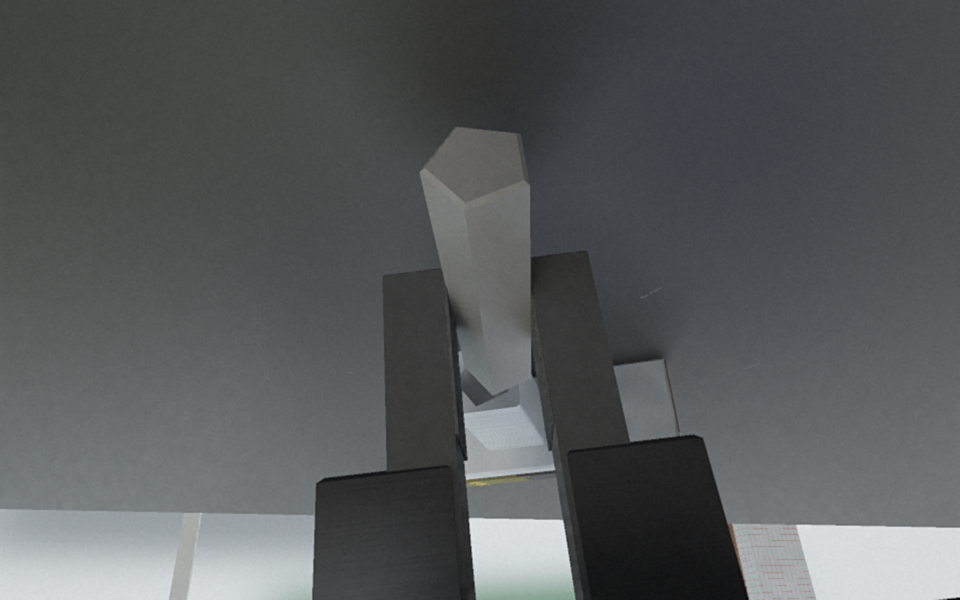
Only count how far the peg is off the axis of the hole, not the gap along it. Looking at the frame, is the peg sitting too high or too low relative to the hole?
Too low
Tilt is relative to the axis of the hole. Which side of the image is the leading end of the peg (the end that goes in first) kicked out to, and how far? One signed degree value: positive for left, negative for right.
11.1°
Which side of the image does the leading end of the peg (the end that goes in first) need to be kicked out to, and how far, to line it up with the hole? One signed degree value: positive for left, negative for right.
-11.1°
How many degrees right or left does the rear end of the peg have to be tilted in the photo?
11.1° left.
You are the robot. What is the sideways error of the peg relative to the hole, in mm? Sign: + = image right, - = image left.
+14.0 mm
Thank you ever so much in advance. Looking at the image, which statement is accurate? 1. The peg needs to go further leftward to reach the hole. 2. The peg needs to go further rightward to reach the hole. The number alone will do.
1
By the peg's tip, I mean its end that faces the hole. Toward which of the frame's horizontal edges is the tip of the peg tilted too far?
Toward the bottom edge
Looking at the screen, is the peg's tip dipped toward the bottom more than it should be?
Yes
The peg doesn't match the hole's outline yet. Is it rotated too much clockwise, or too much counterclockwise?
It's rotated too much counterclockwise.
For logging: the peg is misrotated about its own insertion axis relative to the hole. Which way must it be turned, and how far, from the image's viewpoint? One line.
clockwise 3.3 degrees
